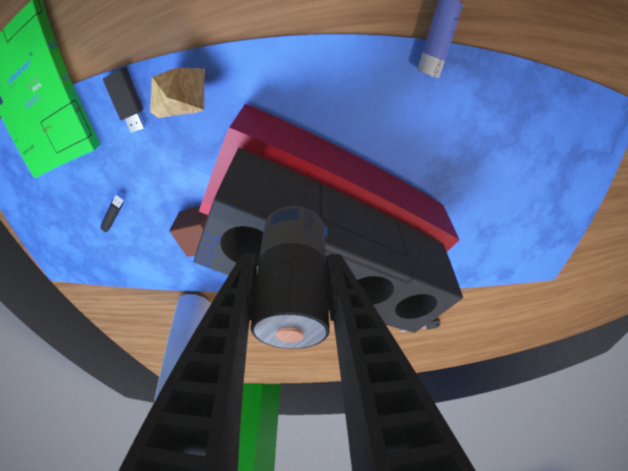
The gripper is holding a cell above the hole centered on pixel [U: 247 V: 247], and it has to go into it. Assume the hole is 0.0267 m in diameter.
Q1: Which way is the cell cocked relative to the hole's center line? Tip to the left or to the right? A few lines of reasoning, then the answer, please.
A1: Tip at (294, 229)
50 mm back along its center line: (289, 333)
If it were straight, that would be at (284, 331)
The difference has a component of 5.4 px to the right
At about 3.07 px/mm, that's 5.4 / 3.07 = 1.8 mm
Its tail end leans asin(1.8 / 50) = 2° that way, so its tip points to the left
So: left
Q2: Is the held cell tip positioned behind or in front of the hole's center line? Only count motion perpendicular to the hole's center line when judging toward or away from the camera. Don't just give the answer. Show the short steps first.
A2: Tip at (294, 229), hole at (247, 247)
Gap along the axis ≈ 0.6 mm
Pushed straight in, it lands at (294, 228)
Its miss has a component of 27.3 px toward the viewer
Scale that way ≈ 1.59 px/mm
Offset = 27.3 / 1.59 = 17.2 mm
So: in front
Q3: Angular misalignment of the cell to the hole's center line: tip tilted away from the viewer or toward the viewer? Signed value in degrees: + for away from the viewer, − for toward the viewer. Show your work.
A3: If it were straight, the cell would be seen about 42° from end-on
It's seen about 43° from end-on
Its tail end leans 43 - 42 = 1° away from the viewer, so its tip points toward the viewer
So: -1
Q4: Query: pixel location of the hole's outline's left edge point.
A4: (220, 242)
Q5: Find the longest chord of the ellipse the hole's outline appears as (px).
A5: 56
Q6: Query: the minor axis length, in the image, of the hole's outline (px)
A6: 39
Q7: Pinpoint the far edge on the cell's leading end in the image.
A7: (289, 249)
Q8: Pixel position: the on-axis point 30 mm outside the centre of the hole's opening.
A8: (235, 299)
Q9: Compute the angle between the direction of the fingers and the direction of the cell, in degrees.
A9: 12
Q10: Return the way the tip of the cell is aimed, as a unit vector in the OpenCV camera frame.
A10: [0.00, -0.70, 0.72]
